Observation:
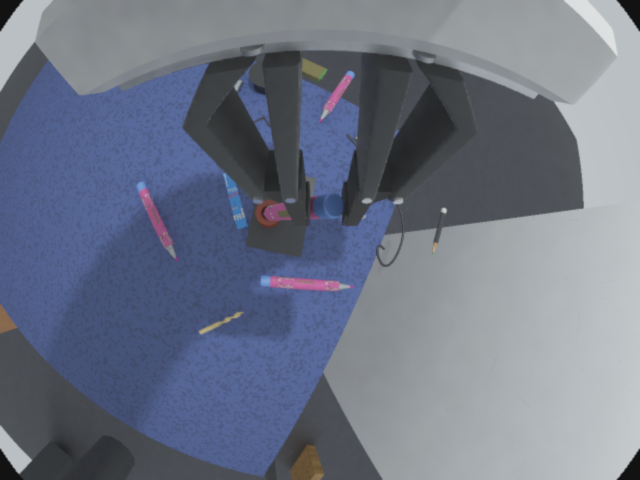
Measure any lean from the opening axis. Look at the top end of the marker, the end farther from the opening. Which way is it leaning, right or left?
Right

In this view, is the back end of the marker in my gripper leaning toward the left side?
No

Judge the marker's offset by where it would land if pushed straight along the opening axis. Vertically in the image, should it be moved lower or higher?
Higher

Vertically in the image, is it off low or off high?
Low

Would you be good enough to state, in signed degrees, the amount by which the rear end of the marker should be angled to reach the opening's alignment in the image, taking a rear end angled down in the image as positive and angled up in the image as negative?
-5.5°

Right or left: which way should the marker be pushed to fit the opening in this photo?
It should be pushed to the right.

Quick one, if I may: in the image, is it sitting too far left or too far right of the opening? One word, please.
left

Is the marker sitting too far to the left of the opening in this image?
Yes
